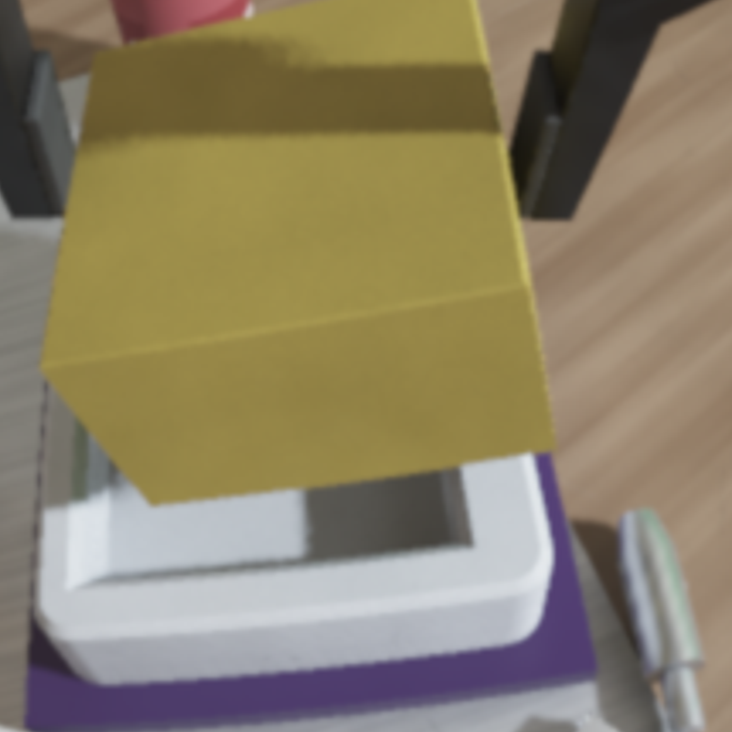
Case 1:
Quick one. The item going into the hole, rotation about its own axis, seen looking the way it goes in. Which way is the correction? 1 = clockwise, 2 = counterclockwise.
2

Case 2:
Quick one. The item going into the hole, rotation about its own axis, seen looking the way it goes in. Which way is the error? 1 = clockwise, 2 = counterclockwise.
1

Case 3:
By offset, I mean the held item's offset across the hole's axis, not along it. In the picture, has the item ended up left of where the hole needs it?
No

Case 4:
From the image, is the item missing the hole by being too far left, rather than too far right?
No

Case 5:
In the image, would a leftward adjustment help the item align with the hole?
Yes

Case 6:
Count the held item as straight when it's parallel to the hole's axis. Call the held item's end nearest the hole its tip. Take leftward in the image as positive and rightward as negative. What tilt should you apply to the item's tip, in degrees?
10°

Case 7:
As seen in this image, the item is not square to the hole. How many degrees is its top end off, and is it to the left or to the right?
10 degrees, to the left
